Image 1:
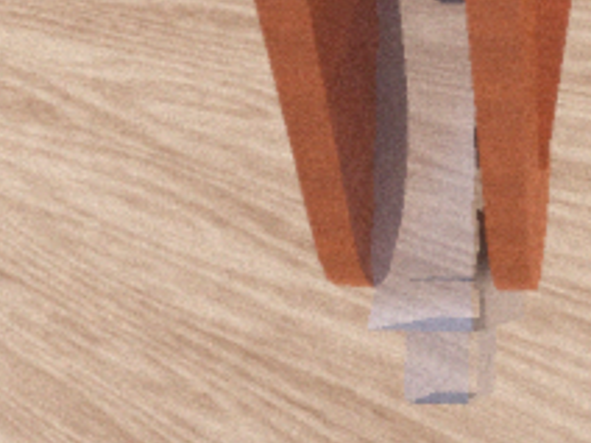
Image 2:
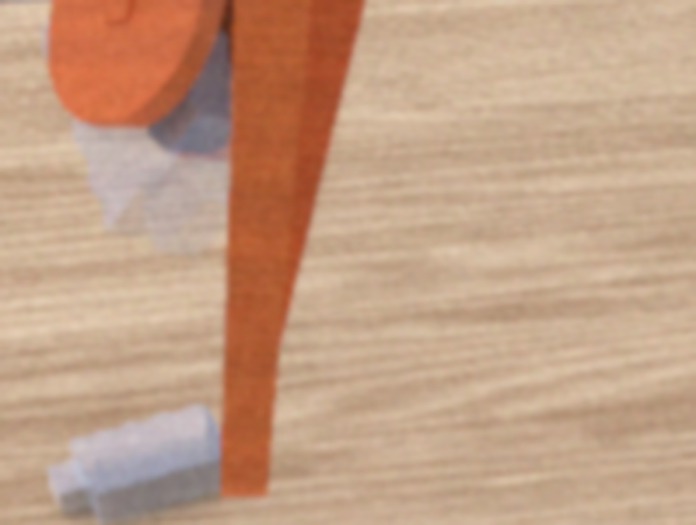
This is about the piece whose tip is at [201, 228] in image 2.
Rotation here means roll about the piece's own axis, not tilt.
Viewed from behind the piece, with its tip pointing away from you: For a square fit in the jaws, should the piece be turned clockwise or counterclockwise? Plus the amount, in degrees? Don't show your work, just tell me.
7.4° counterclockwise
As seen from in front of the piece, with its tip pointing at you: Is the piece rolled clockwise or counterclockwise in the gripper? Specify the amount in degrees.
7.4° counterclockwise
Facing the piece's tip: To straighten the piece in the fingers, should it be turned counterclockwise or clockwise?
Clockwise
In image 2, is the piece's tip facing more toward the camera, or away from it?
Toward
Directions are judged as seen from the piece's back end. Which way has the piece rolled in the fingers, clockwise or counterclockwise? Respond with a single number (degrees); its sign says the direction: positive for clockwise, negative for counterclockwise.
+7.4
